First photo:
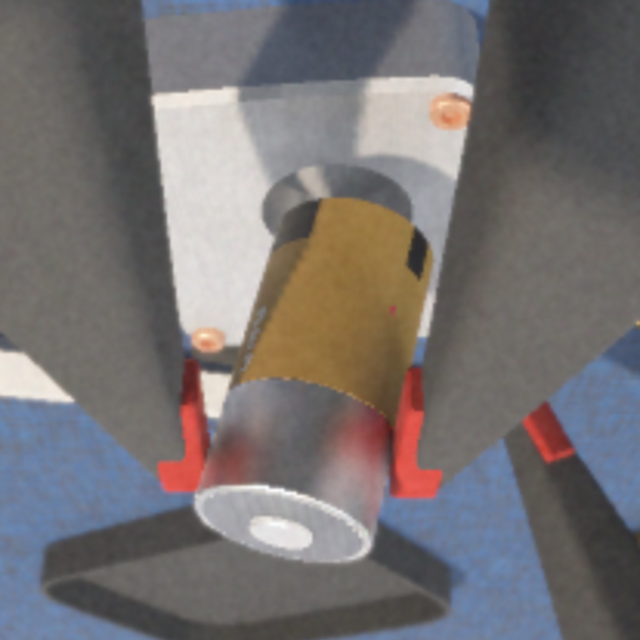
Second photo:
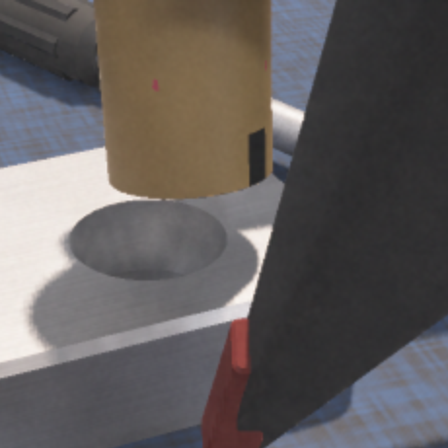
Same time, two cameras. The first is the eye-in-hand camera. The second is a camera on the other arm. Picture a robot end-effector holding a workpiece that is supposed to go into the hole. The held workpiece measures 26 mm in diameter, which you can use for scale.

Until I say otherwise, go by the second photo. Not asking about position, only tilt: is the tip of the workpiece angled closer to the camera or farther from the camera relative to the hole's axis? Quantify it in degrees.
closer, 11 degrees
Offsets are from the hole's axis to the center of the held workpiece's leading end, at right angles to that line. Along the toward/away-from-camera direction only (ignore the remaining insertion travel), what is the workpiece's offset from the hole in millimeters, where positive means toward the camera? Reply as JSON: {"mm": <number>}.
{"mm": 1}
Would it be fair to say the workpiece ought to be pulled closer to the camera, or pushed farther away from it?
pushed
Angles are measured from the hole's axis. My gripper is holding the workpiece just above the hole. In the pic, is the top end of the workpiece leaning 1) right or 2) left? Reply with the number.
2
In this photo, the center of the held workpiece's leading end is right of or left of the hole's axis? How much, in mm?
right, 7 mm
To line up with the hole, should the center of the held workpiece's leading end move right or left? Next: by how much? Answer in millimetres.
left, 7 mm
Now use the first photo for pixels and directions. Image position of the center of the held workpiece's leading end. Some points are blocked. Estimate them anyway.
(355, 247)
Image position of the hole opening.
(337, 213)
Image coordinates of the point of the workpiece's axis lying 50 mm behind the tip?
(281, 528)
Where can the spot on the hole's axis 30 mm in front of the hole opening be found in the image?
(335, 361)
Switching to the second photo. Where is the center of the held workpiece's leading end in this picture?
(189, 175)
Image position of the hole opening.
(147, 237)
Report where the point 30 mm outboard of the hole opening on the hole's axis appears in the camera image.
(148, 60)
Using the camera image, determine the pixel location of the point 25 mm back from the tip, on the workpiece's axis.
(182, 8)
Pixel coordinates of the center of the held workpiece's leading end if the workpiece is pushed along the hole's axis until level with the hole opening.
(188, 240)
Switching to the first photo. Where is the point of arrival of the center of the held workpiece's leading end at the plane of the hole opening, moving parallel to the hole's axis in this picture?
(355, 192)
